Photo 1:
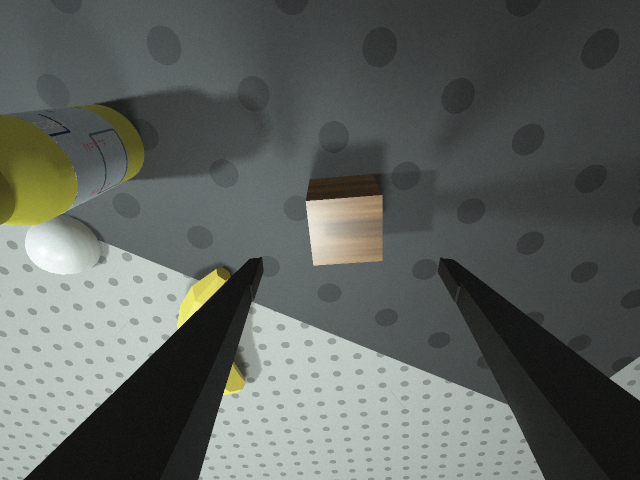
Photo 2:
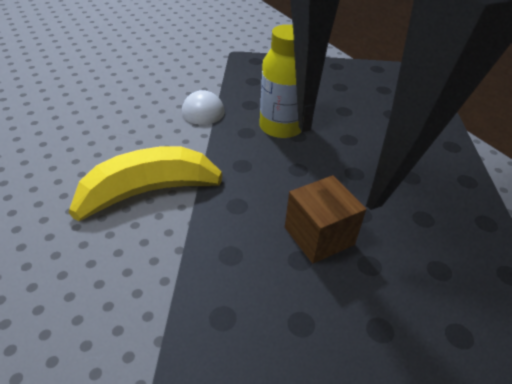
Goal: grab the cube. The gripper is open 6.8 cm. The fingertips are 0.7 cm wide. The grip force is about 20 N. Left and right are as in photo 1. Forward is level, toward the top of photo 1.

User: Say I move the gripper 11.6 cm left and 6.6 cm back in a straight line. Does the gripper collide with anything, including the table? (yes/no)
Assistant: no
